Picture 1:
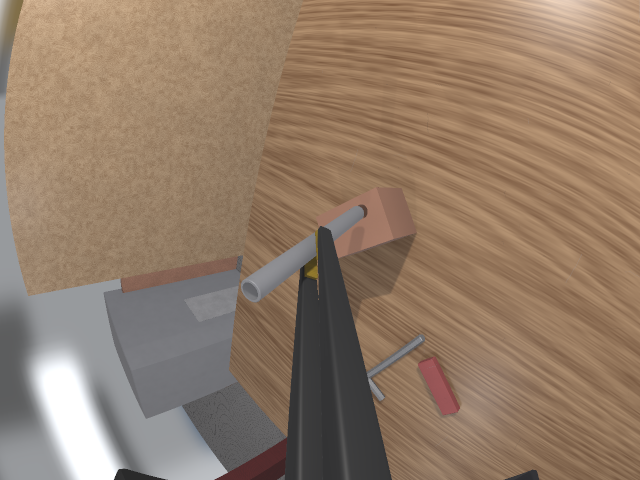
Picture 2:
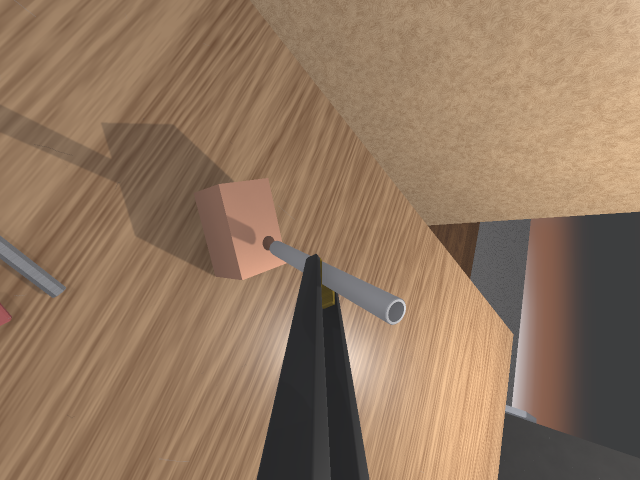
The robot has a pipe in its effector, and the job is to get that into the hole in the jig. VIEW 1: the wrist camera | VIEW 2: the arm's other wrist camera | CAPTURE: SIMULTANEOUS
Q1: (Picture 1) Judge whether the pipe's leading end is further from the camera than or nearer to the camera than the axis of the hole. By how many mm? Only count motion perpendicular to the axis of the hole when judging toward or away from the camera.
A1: Nearer, 3.1 mm
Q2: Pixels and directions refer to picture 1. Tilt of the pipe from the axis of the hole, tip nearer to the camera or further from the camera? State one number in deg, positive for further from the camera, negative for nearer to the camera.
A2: 13
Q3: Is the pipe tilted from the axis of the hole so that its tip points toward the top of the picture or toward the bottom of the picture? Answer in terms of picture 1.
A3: Up
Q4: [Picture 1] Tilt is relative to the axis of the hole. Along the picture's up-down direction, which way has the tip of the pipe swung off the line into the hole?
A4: Upward
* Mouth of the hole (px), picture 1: [361, 211]
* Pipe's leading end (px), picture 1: [357, 213]
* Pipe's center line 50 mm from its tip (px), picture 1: [319, 240]
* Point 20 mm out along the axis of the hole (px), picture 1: [342, 213]
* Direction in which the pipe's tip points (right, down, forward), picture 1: [0.47, -0.34, 0.82]
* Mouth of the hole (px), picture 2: [268, 243]
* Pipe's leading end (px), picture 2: [276, 248]
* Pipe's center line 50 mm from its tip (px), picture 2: [317, 269]
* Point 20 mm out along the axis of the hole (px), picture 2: [288, 242]
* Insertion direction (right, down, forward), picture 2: [-0.70, 0.02, 0.71]
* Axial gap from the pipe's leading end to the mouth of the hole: 9.4 mm
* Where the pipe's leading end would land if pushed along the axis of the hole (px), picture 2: [267, 248]
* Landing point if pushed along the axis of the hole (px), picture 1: [365, 212]
